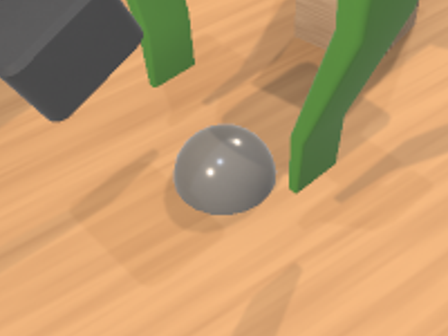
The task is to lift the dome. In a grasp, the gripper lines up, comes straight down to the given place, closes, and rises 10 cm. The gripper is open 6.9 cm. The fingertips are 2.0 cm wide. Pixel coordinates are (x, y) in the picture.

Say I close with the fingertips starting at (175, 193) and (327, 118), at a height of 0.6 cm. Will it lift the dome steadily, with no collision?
Yes.
